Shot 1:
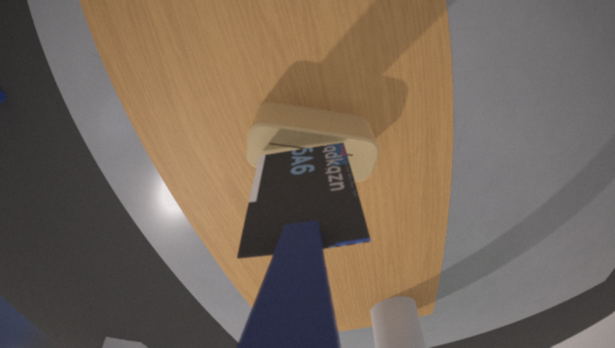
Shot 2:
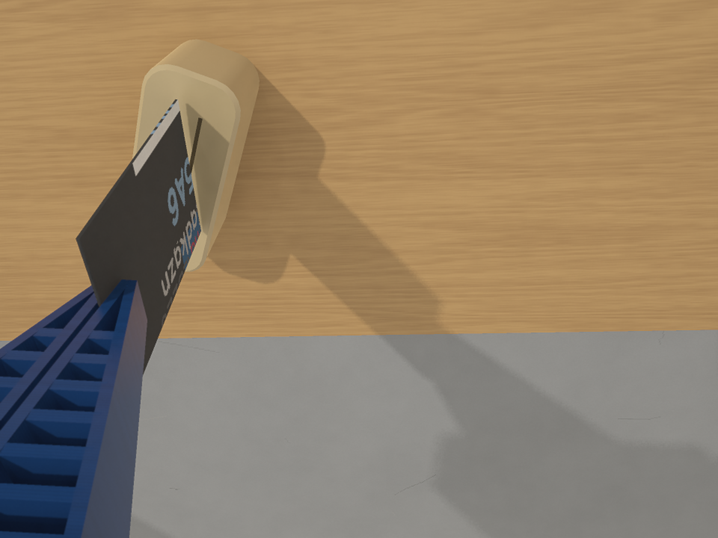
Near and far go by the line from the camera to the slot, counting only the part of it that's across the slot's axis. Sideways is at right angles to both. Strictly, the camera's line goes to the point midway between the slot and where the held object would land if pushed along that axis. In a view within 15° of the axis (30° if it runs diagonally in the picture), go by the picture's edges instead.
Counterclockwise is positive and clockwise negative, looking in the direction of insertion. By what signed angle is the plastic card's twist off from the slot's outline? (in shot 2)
+18.6°

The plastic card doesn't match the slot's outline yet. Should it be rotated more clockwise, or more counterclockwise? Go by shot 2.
It should be rotated more clockwise.

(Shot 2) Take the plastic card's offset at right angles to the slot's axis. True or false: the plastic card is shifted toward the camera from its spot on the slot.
True

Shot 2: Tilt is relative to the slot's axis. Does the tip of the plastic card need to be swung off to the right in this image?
Yes.
